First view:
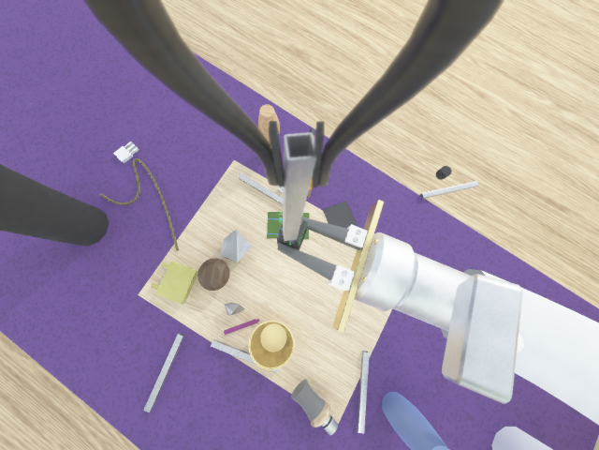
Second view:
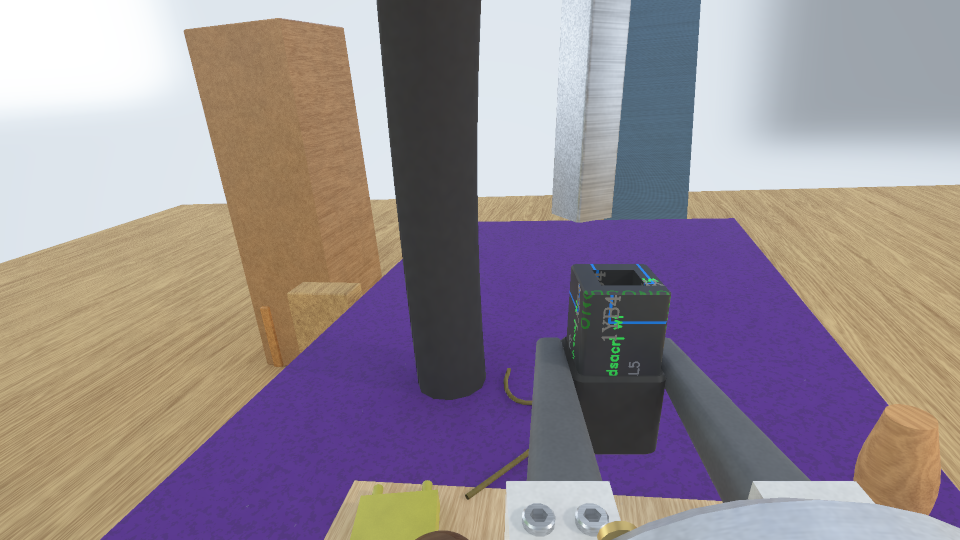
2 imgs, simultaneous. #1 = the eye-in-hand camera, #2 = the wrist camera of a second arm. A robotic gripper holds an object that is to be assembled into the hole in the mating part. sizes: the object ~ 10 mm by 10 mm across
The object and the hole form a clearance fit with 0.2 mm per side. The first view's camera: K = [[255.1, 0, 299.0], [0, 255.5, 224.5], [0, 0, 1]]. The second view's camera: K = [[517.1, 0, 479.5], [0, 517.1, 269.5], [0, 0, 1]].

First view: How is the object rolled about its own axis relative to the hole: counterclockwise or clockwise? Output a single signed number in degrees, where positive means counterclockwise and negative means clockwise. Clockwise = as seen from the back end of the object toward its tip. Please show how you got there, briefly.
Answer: Across its tip, its midline runs from (283, 234) to (296, 233)
Matched to the hole, that would run from (283, 231) to (295, 236)
So it's rolled about 29° counterclockwise
=> 29

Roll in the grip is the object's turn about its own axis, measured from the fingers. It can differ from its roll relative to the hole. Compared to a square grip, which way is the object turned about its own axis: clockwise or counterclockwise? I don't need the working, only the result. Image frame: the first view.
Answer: Counterclockwise

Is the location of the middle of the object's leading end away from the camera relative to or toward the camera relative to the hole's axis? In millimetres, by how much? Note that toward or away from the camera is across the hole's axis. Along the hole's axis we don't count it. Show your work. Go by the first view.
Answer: The first view: tip at (289, 234), hole at (293, 227)
The second view: tip at (581, 215), hole at (618, 277)
Let g be the gap along the axis, d the offset away from the first view's camera, and s the offset to the right in the first view
s ≈ -2.0 mm
In the first view it looks -5.1 mm out along the axis: 0.28 g + 0.96 d + 0.02 s = -5.1
In the second view it looks 13.3 mm out along the axis: 0.94 g + 0.18 d - 0.3 s = 13.3
Solving: g = 15.4 mm, d = -9.8 mm
=> Toward, 9.8 mm
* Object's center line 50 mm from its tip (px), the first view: (292, 211)
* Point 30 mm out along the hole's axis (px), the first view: (294, 216)
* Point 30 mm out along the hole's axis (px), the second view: (630, 150)
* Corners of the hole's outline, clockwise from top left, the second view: (592, 269), (633, 269), (646, 285), (601, 285)
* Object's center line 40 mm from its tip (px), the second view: (594, 21)
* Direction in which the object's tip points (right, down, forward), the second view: [0.00, 0.94, 0.35]
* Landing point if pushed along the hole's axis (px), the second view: (576, 278)
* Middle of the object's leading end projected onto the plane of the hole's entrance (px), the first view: (289, 238)

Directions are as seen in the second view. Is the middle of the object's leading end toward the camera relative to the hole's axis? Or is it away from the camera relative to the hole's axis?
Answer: Toward

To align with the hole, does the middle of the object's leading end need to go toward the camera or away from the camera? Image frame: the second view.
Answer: Away
